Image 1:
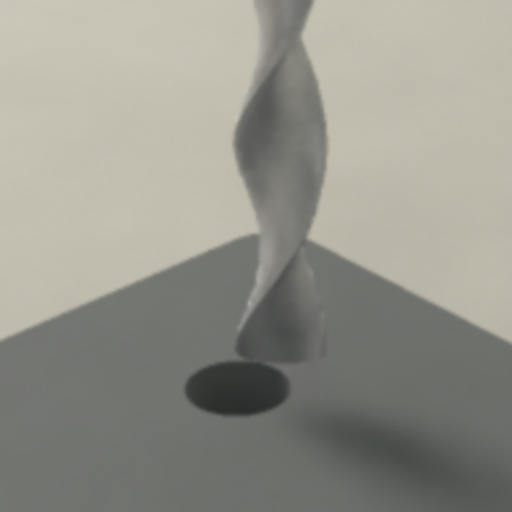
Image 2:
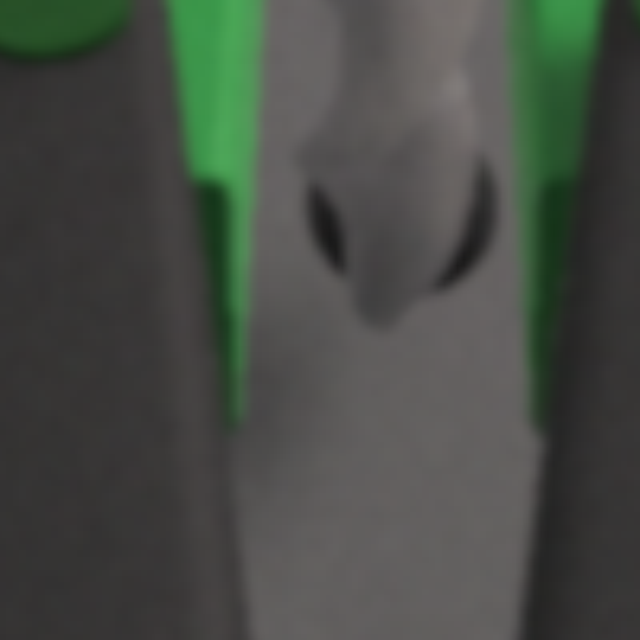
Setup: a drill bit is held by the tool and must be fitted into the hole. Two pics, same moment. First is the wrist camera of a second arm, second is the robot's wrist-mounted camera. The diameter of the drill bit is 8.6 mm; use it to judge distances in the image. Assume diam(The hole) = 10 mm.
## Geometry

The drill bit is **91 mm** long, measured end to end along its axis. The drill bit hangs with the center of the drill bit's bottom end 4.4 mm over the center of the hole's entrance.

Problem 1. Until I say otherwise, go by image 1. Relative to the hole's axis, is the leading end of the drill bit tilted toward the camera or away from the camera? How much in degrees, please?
Away, 3°

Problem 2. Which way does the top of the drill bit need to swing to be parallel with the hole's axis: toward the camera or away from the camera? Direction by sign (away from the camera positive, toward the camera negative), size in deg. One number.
3

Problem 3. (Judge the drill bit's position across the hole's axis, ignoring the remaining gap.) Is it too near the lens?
Yes

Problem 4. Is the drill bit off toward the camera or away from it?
toward

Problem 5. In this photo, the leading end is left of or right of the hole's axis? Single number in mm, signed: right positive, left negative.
4.1

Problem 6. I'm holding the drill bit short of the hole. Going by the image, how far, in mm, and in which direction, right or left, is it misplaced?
4.1 mm, right
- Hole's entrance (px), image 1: (237,388)
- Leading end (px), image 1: (281,352)
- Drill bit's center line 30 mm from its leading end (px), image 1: (279,60)
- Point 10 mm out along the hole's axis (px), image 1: (235,292)
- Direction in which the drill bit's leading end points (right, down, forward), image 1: [0.01, 0.93, 0.35]
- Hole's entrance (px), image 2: (402,203)
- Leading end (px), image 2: (383,247)
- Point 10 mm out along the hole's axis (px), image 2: (412,119)
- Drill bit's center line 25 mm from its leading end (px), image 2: (383,20)
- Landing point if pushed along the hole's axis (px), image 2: (379,281)
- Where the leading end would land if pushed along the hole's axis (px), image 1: (282,393)

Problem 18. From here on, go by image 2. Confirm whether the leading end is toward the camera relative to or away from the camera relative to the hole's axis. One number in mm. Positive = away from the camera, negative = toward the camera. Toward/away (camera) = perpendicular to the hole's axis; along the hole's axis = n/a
-4.3

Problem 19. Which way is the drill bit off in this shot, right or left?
It's off to the left.

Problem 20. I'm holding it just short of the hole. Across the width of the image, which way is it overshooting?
To the left.
